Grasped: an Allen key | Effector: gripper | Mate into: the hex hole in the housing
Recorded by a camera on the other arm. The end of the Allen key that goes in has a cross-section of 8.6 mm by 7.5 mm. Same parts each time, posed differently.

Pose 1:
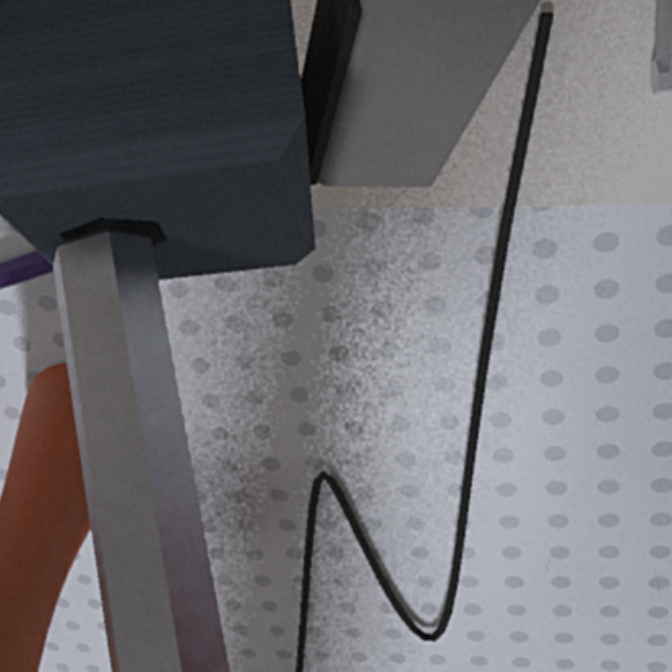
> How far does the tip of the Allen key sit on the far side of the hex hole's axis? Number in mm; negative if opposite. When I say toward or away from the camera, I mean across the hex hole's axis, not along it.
0.5

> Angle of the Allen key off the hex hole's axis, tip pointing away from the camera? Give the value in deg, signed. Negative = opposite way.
1.8

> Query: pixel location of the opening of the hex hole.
[114, 237]

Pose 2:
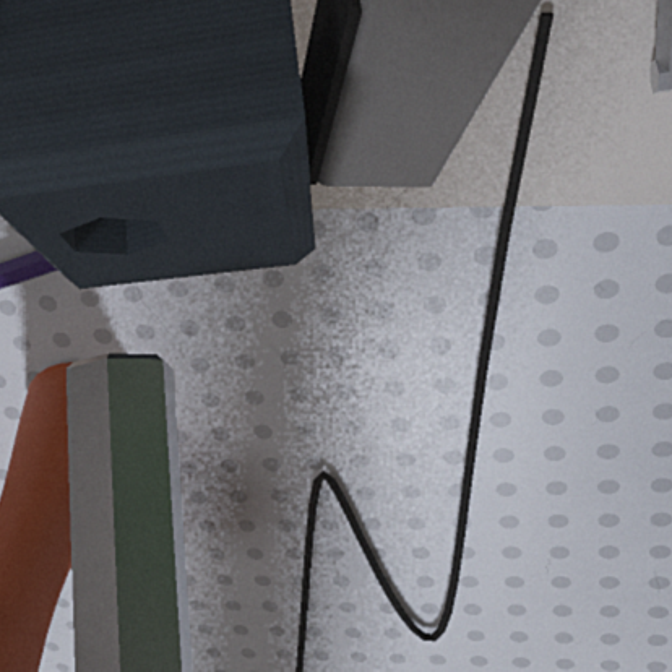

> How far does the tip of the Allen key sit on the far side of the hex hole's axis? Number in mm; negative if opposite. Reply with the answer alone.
0.0

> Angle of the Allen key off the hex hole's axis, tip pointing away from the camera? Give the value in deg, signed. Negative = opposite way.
0.0

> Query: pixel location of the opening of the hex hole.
[114, 237]

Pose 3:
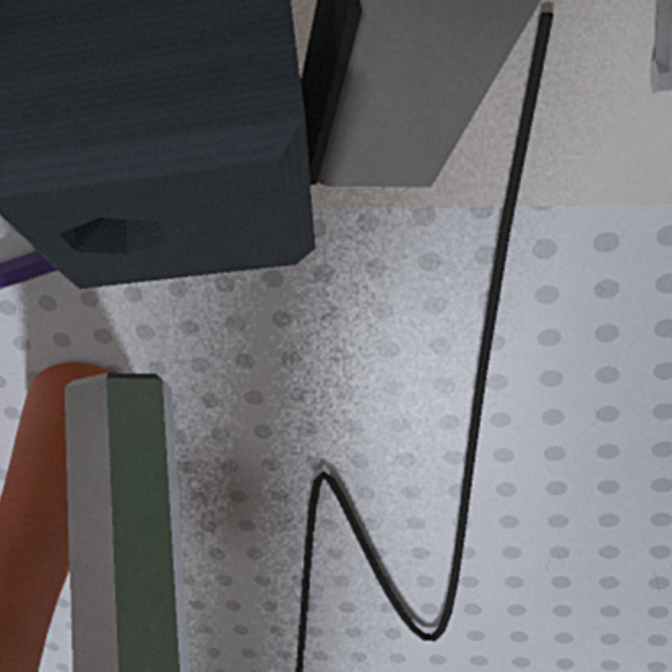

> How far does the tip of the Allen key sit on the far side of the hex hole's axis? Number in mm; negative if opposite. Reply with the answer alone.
0.0

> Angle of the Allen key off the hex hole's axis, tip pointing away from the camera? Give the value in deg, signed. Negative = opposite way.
0.0

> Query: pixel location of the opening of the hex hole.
[114, 237]

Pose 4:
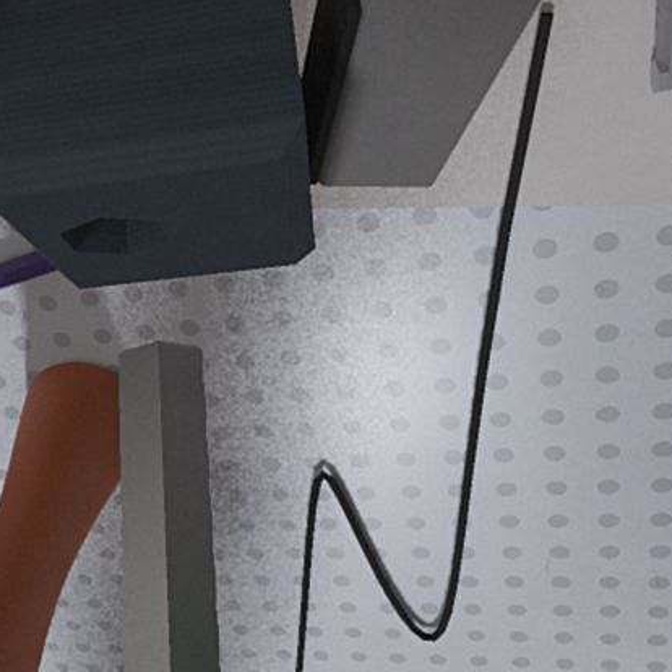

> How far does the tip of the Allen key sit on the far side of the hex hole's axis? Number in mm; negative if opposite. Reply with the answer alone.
12.2

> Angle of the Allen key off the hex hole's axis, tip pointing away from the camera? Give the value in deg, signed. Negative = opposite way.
6.3

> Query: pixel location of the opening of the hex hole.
[114, 237]

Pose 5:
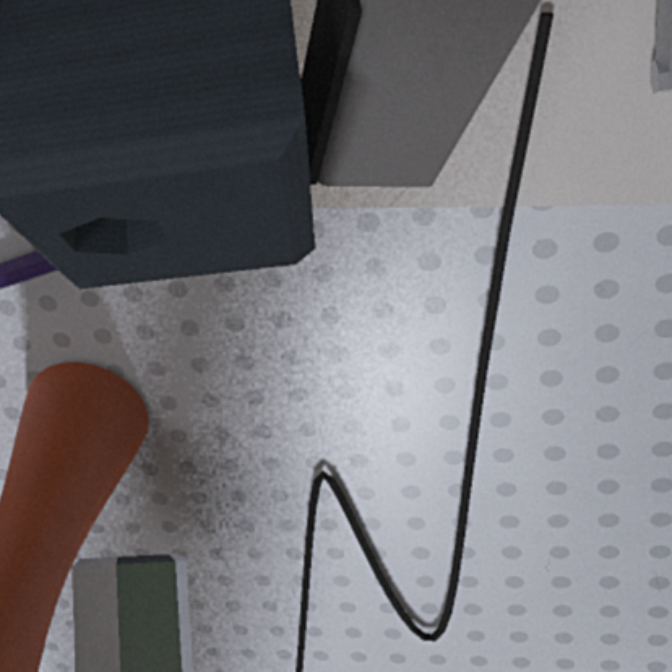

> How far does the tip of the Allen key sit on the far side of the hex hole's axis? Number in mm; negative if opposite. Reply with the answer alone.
0.0

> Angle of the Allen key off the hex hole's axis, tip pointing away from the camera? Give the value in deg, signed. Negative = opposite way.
0.4

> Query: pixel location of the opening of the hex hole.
[114, 237]

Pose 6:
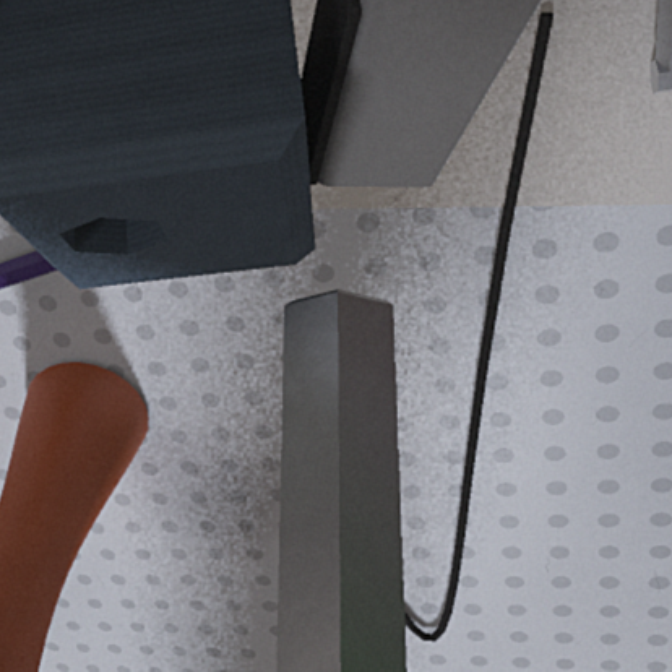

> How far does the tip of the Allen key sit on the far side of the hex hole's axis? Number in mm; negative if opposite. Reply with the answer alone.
-3.3

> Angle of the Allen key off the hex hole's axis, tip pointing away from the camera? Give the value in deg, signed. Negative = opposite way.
9.4

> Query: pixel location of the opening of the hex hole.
[114, 237]
